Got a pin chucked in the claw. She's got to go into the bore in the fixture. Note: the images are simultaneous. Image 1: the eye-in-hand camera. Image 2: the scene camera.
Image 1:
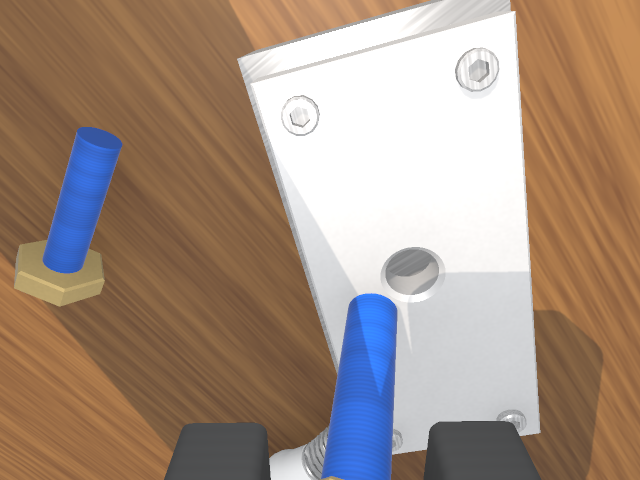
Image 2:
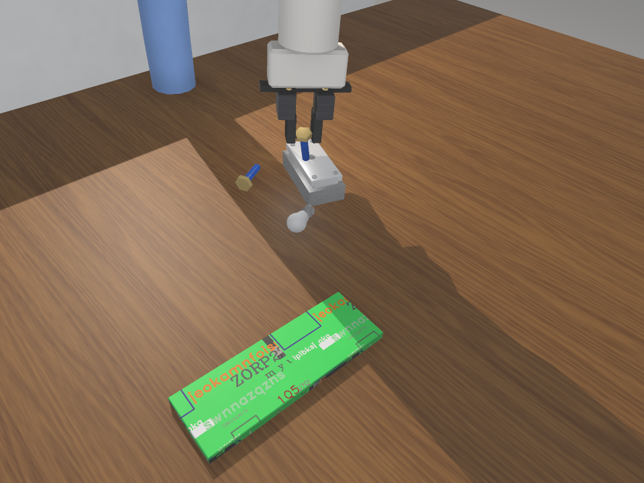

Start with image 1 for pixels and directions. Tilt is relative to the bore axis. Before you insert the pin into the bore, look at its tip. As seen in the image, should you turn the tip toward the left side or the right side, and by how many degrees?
The left side, 9.9 degrees
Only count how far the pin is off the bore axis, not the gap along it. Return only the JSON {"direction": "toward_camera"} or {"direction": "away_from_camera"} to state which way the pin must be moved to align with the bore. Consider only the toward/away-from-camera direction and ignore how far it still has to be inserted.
{"direction": "toward_camera"}
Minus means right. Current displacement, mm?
7.4 mm
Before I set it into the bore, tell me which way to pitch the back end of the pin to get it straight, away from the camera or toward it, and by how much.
Toward the camera by 8.6°
